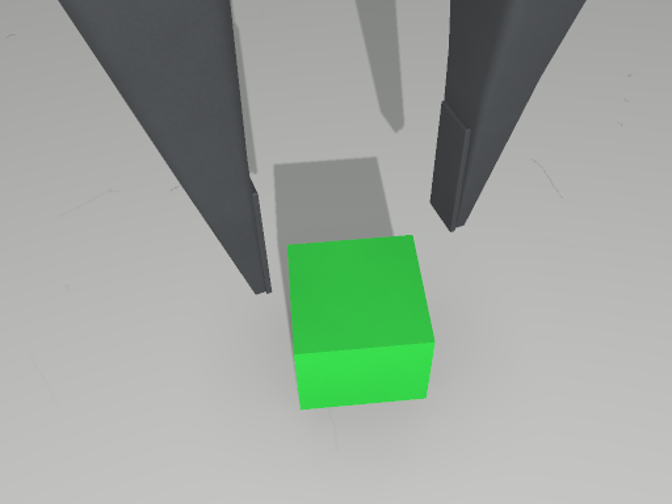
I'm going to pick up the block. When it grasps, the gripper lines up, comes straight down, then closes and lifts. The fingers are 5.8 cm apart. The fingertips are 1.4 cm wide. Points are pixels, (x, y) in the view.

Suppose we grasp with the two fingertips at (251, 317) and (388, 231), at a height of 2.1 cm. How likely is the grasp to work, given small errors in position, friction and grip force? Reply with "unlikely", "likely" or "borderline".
unlikely
